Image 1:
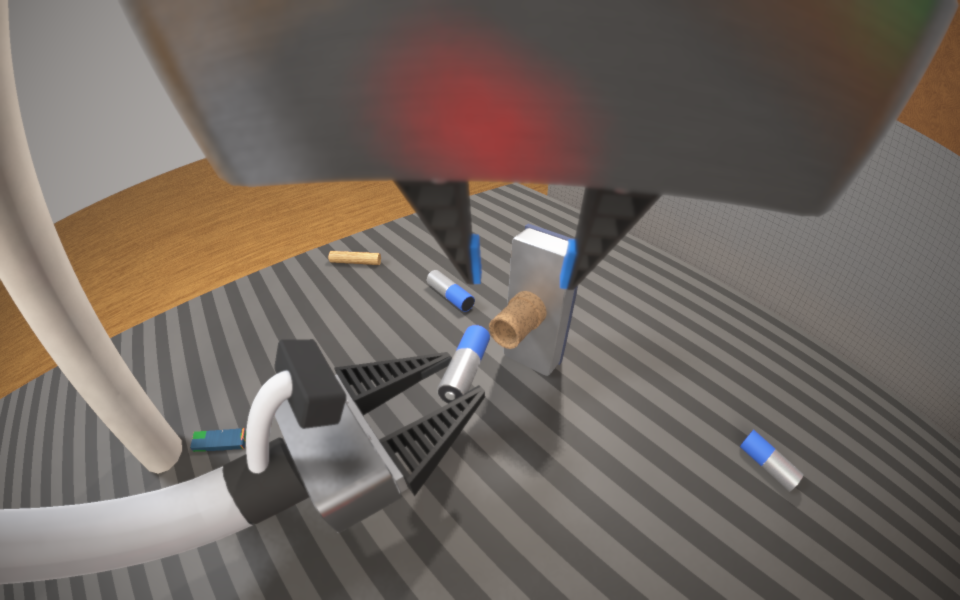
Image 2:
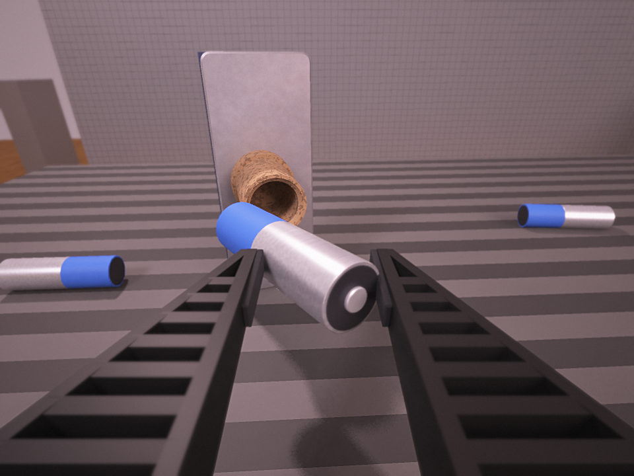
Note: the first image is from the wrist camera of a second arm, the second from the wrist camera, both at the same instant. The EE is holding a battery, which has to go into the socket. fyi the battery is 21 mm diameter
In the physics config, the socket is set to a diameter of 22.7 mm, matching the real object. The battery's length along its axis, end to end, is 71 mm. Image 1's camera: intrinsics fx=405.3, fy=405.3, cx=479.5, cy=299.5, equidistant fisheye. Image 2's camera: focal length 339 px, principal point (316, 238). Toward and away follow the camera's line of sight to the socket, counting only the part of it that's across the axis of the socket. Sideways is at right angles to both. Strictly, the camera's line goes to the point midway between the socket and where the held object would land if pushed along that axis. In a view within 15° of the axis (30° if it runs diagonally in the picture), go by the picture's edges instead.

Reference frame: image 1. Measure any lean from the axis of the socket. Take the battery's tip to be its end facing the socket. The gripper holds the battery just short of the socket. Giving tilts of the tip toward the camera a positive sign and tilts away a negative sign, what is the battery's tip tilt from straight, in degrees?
-13°
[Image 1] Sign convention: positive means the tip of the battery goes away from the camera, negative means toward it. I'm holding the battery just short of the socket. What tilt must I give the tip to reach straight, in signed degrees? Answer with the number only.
-13
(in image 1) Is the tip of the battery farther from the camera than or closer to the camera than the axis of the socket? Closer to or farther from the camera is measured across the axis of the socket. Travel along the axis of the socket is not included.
farther
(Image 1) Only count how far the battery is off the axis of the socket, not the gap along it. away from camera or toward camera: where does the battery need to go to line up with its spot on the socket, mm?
toward camera, 11.0 mm
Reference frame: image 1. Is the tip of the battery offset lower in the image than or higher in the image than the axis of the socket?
higher
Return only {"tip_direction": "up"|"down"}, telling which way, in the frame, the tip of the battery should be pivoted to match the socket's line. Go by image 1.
{"tip_direction": "down"}
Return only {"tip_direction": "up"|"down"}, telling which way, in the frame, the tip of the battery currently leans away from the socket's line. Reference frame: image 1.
{"tip_direction": "up"}
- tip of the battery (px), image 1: (477, 335)
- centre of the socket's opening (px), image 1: (503, 333)
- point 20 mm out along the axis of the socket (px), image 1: (489, 347)
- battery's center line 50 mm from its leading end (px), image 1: (459, 376)
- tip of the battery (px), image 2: (240, 226)
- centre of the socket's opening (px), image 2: (275, 206)
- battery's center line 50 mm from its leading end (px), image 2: (310, 270)
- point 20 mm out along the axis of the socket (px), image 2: (284, 223)
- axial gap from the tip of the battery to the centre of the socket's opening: 11.9 mm
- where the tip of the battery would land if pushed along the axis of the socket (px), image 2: (237, 215)
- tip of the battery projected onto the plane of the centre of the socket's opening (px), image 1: (486, 327)
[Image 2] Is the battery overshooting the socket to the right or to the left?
left
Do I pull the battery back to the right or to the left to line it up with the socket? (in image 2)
right
